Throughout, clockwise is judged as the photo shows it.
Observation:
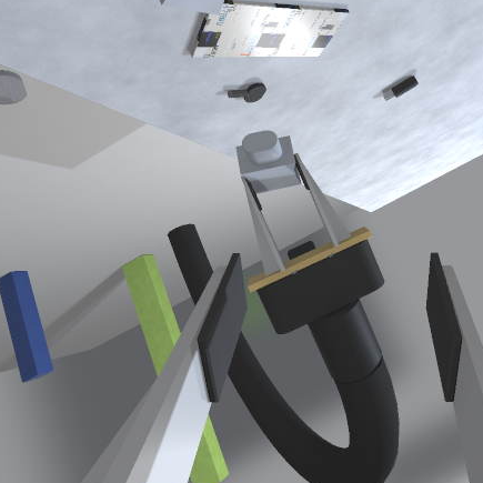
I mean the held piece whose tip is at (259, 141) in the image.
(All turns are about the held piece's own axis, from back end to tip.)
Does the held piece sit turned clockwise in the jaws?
yes
